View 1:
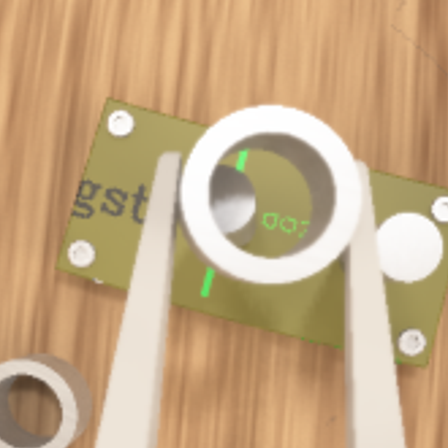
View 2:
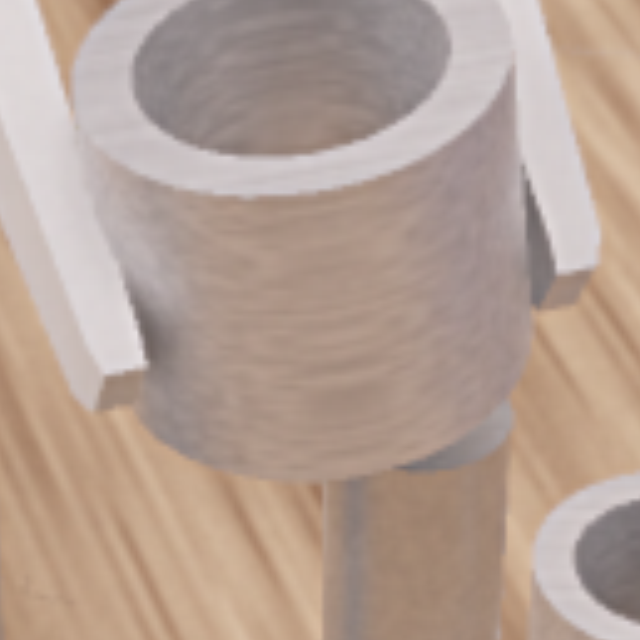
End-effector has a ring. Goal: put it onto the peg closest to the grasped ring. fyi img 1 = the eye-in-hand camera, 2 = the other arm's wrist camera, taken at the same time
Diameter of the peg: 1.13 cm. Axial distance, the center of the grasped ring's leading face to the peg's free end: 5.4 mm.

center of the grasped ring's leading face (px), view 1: (255, 205)
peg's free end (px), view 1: (220, 199)
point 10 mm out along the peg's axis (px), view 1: (218, 193)
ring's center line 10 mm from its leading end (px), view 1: (263, 200)
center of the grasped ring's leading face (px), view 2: (325, 348)
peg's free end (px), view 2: (418, 413)
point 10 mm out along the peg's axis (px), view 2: (424, 274)
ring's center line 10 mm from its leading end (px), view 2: (308, 208)
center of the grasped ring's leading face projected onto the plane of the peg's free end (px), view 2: (324, 422)
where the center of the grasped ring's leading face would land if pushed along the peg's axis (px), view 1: (255, 208)

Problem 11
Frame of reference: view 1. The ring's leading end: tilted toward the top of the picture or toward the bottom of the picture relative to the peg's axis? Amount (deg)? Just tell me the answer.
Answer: 0°

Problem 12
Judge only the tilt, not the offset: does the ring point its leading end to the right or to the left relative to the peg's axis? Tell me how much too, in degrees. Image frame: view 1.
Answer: 7° left

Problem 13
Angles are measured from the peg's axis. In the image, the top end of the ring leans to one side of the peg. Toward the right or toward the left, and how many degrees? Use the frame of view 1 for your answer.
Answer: Toward the right, 7°

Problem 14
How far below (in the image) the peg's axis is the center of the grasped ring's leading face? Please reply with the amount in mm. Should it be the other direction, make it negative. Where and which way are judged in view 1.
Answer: 1.4

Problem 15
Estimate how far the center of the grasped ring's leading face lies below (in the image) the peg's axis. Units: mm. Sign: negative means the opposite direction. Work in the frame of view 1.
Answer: 1.4

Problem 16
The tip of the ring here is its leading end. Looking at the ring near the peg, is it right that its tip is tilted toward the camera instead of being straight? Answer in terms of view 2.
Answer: No
